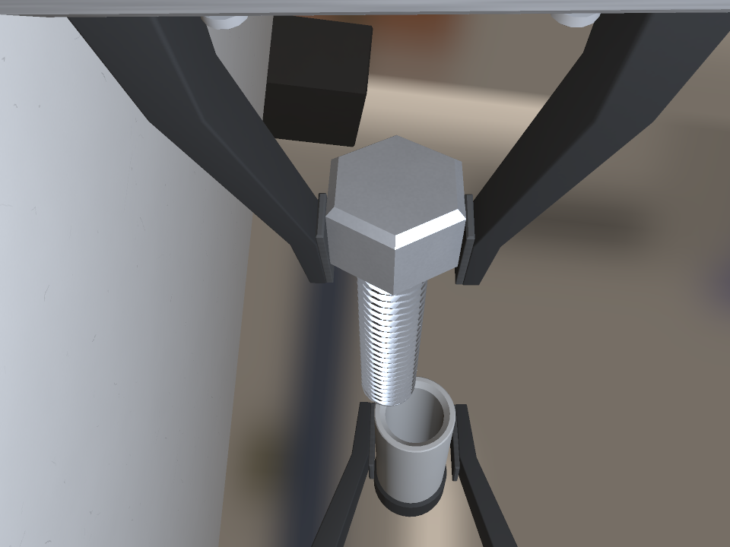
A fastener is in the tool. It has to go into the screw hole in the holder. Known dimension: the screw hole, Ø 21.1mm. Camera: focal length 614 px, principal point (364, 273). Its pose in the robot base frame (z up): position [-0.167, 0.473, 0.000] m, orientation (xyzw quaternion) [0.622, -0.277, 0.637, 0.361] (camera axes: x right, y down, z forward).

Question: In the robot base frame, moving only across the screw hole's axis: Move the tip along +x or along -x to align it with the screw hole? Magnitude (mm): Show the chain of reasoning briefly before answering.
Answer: Move right ≈ 9.8 mm, along [-0.04, 0.15, 0.99]
Move to the far side ≈ -10.1 mm, along [1.00, 0.01, 0.04]
x: 9.8 × -0.04 + -10.1 × 1.0 = -10.5 mm
Answer: -x, 10.5 mm
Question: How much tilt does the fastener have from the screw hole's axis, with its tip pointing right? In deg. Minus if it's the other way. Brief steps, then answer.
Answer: Tip at (388, 382)
50 mm back along its center line: (391, 309)
If it were straight, that would be at (388, 307)
The difference has a component of 2.8 px right
At about 3.34 px/mm, that's 2.8 / 3.34 = 0.8 mm
Its tail end leans asin(0.8 / 50) = 1° that way, so its tip points left
Answer: -1
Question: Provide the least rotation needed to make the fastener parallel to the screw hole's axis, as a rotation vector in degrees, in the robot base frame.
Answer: [-1, 0, -1]
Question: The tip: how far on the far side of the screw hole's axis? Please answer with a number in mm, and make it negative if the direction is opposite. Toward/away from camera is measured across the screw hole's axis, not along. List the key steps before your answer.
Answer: Tip at (388, 382), screw hole at (414, 412)
Gap along the axis ≈ 2.4 mm
Pushed straight in, it lands at (388, 385)
Its miss has a component of 25.7 px to the far side
Scale that way ≈ 2.55 px/mm
Offset = 25.7 / 2.55 = 10.1 mm
Answer: 10.1
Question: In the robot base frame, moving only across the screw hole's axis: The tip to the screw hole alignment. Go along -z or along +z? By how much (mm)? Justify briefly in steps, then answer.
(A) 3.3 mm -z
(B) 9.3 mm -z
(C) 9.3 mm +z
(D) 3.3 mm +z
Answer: Move right ≈ 9.8 mm, along [-0.04, 0.15, 0.99]
Move to the far side ≈ -10.1 mm, along [1.00, 0.01, 0.04]
z: 9.8 × 0.99 + -10.1 × 0.04 = 9.3 mm
Answer: C
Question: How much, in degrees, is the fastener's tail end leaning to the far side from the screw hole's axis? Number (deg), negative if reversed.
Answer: -1
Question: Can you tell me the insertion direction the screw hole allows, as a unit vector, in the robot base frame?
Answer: [0.00, -0.99, 0.15]
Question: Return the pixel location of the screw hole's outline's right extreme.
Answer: (444, 413)
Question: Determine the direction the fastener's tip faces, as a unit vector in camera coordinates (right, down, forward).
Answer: [0.01, 0.58, 0.81]
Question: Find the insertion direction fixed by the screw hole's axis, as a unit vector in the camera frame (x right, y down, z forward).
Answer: [0.03, 0.59, 0.80]
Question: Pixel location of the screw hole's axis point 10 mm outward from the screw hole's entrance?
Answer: (415, 400)
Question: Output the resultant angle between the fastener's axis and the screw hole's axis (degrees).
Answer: 1°
